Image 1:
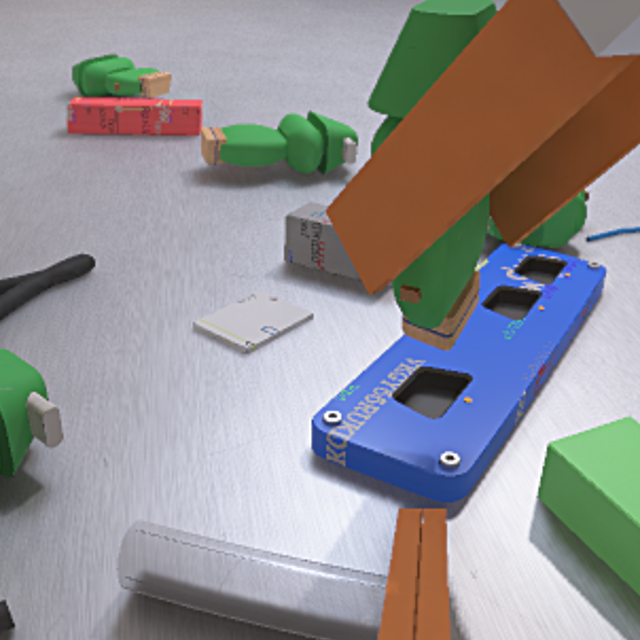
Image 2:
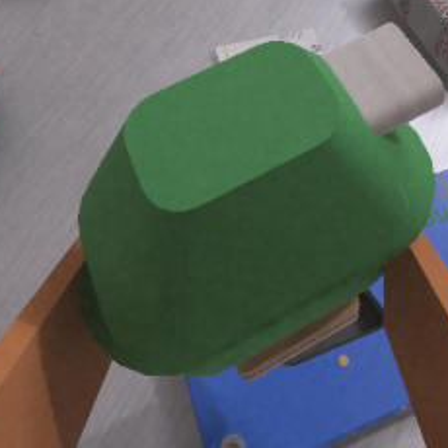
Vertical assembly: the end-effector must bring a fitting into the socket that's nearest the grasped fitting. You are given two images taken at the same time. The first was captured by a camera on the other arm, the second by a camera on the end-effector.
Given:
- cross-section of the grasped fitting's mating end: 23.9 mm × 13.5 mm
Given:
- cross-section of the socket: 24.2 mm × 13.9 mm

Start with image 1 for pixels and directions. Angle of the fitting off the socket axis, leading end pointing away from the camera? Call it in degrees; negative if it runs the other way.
+5

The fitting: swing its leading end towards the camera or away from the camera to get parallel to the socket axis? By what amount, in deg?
towards, 5°

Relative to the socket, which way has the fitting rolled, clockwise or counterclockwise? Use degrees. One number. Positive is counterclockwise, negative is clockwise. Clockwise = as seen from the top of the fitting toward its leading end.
+6

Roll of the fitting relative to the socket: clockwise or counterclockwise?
counterclockwise

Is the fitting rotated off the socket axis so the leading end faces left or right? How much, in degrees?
right, 3°

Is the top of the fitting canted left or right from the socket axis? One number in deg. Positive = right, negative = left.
-3

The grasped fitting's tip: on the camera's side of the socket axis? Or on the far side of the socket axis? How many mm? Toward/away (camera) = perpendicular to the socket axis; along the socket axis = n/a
camera's side, 12.2 mm
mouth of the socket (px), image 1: (431,389)
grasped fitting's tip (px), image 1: (439,321)
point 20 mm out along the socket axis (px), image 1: (438,324)
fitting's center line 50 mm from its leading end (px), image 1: (448,124)
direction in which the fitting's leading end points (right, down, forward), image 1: [-0.03, 0.89, 0.46]
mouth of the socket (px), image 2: (323,310)
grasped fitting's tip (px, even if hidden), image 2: (287,315)
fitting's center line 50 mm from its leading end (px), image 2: (259,217)
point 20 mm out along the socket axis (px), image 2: (330,282)
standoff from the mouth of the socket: 27.2 mm
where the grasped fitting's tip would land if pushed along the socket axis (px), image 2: (284,350)
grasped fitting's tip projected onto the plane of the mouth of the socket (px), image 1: (428,414)

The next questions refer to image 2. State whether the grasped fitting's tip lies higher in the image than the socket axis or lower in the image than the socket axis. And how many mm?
lower, 8.0 mm

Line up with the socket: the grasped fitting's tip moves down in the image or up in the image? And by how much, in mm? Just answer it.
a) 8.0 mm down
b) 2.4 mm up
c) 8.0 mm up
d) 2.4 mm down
c
